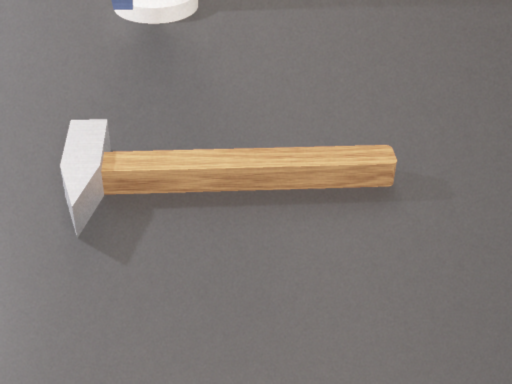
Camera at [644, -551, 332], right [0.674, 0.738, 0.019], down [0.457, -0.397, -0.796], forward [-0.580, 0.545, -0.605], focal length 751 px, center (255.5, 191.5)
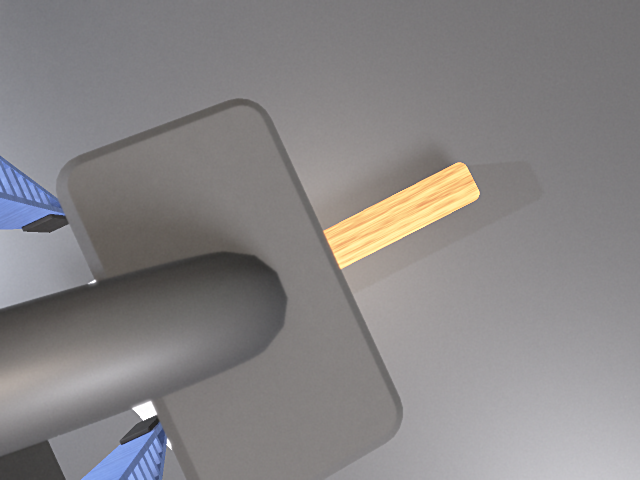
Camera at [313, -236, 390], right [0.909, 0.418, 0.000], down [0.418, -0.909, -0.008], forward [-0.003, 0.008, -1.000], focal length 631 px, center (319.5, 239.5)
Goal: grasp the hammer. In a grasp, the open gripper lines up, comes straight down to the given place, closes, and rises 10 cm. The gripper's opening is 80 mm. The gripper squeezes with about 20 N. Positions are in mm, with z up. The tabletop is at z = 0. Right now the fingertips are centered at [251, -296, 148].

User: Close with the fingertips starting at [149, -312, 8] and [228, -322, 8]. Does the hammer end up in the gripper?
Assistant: No.
